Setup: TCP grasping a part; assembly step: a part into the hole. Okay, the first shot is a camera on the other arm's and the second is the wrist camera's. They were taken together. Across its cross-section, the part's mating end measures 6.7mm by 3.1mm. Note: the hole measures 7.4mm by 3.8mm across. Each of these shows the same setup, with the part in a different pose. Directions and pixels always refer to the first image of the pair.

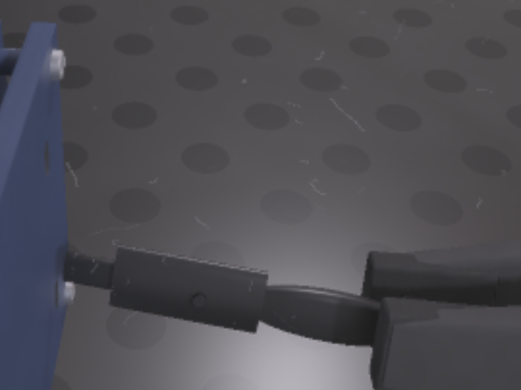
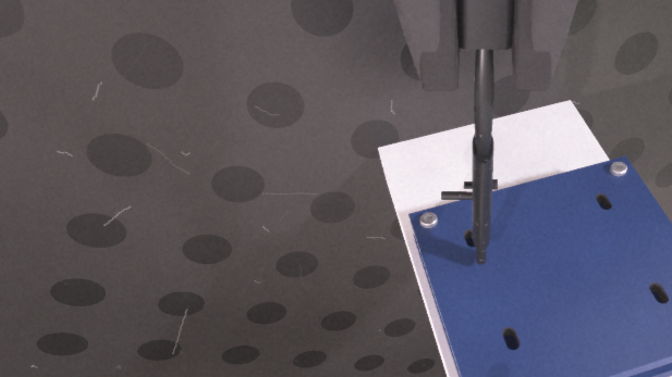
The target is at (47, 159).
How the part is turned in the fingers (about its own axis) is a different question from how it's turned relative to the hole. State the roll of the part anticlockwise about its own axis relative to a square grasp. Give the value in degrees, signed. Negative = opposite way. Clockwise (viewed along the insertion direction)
0
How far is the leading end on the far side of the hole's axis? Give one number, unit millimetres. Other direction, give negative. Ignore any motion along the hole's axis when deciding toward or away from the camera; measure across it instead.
19.1
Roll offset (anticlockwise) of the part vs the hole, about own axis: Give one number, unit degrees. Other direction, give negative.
-18

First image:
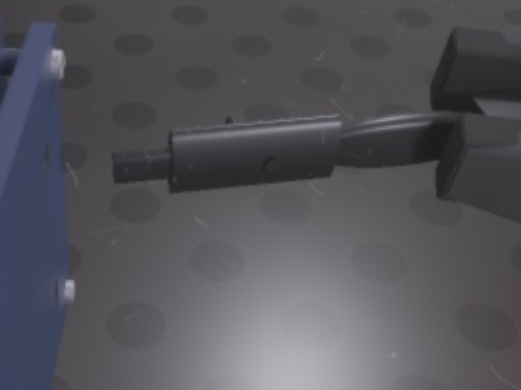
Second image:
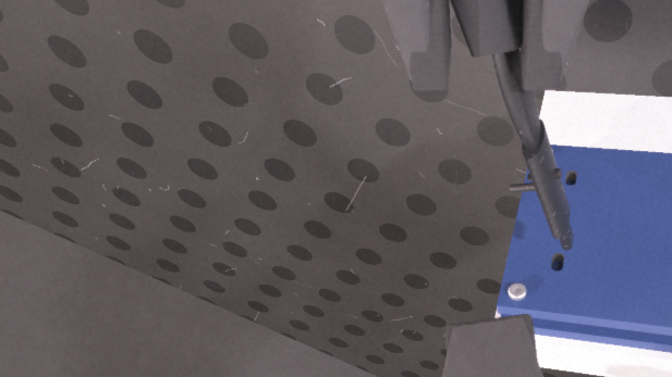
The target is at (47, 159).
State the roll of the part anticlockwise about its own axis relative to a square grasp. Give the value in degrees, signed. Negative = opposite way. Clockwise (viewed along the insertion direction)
-12
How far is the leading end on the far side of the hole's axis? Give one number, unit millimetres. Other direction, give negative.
-3.3
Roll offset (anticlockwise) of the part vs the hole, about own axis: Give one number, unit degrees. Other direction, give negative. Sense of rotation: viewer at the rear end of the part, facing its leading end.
0

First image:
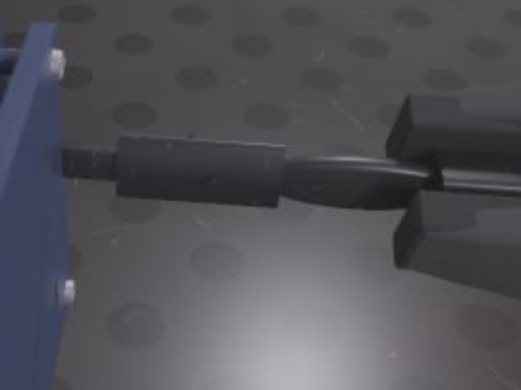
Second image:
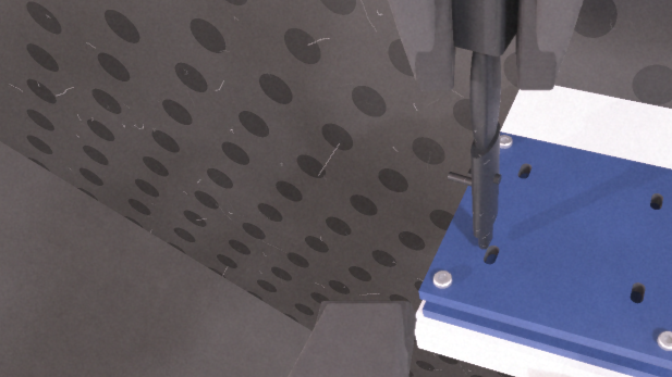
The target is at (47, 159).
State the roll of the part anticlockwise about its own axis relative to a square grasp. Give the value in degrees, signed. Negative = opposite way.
-22
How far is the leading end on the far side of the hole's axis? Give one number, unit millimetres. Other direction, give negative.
3.6
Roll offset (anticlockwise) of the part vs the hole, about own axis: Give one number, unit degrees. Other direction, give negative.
-4

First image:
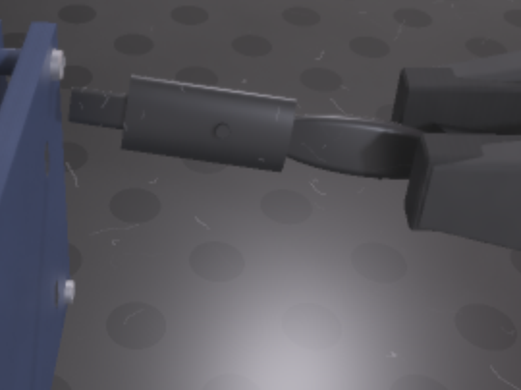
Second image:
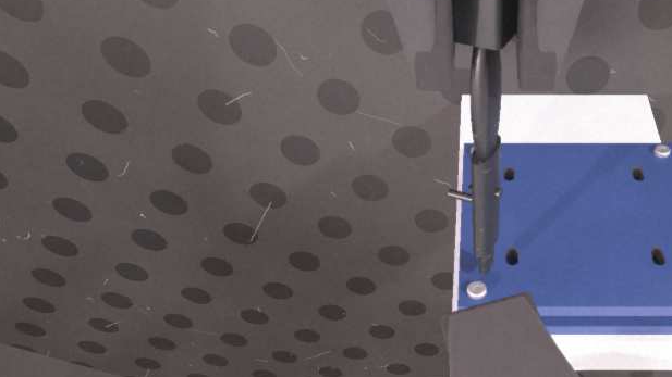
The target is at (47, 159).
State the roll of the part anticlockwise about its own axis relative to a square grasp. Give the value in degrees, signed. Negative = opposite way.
-22
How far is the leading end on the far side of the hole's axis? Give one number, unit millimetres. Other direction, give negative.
1.8
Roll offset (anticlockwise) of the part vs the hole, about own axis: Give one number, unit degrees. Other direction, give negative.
-22
